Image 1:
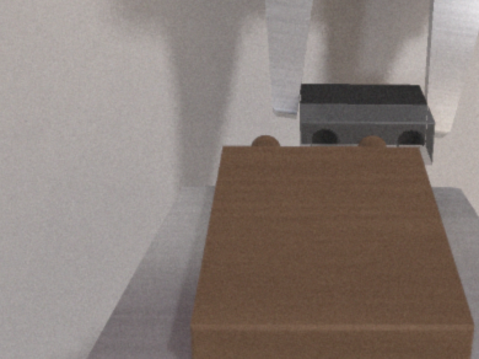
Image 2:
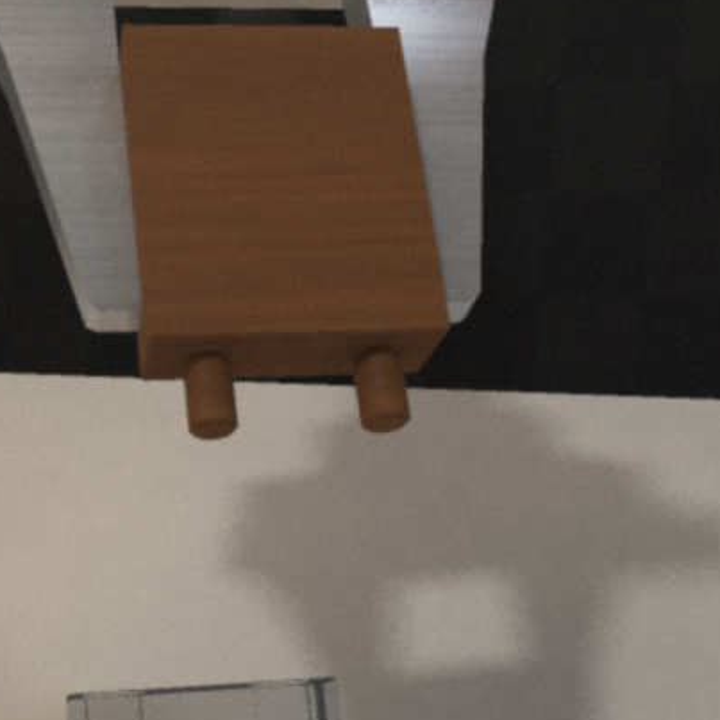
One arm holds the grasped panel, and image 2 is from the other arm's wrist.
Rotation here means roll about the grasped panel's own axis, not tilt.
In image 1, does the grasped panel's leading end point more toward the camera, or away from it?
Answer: away
